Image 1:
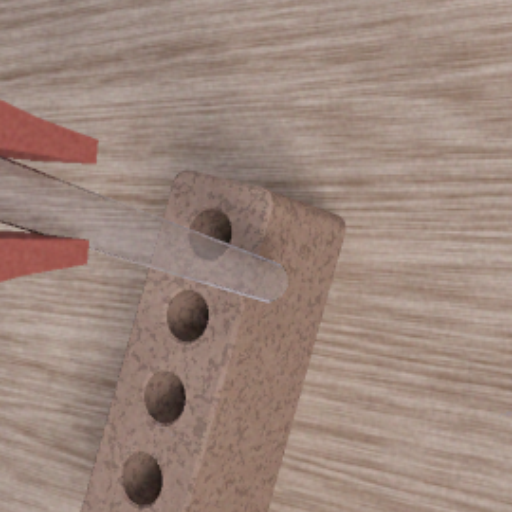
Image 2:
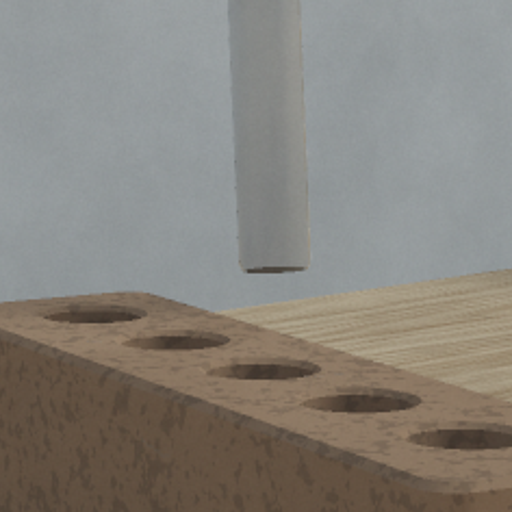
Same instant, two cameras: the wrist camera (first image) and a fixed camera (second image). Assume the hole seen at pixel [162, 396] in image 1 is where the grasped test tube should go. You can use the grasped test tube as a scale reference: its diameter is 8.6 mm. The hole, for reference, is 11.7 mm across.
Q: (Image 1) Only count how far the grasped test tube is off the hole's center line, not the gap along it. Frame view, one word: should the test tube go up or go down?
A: down

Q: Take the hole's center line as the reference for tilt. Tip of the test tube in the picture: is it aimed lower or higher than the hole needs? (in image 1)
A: lower

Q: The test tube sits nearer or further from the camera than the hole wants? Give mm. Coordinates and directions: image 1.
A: Nearer, 29.4 mm.
